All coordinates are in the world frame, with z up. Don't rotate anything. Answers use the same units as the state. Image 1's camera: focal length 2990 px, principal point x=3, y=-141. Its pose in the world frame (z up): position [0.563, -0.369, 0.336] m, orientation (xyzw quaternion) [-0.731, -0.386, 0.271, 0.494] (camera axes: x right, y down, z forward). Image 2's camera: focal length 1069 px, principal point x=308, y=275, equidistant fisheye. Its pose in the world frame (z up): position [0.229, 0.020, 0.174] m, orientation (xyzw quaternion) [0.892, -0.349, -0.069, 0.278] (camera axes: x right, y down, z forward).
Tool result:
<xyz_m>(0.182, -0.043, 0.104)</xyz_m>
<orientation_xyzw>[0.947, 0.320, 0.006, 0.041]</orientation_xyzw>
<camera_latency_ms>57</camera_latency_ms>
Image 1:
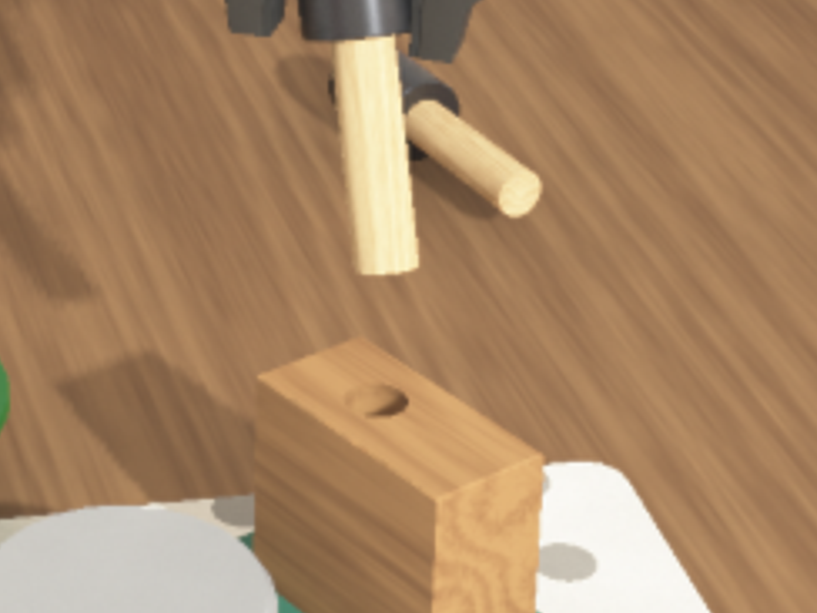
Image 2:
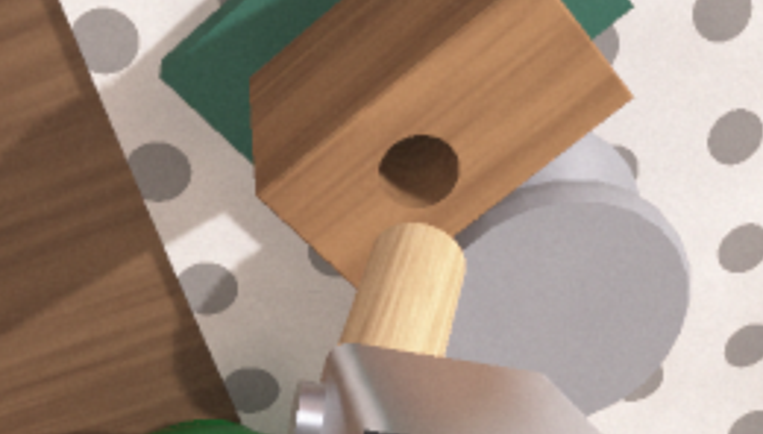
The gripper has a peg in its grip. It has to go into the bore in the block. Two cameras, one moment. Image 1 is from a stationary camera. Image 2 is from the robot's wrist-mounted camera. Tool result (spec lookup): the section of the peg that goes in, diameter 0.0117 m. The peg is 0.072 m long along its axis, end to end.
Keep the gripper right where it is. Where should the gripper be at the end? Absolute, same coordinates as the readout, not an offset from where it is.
(0.182, -0.043, 0.104)
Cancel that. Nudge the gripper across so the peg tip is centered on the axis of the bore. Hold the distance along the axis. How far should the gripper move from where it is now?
(0.002, -0.004, 0.000)
